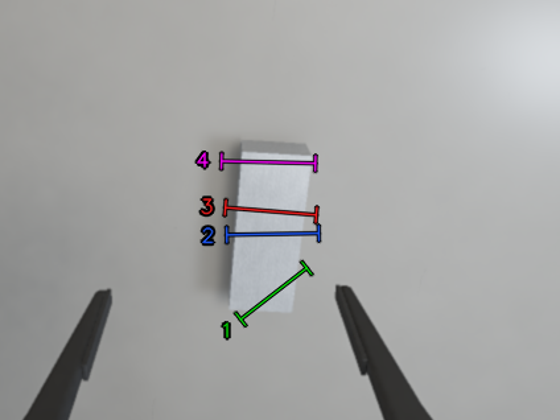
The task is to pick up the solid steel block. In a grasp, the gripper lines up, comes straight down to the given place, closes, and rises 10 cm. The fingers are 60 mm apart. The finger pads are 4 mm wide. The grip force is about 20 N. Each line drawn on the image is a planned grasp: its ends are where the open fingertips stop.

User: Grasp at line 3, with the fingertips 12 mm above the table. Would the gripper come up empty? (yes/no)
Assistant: no
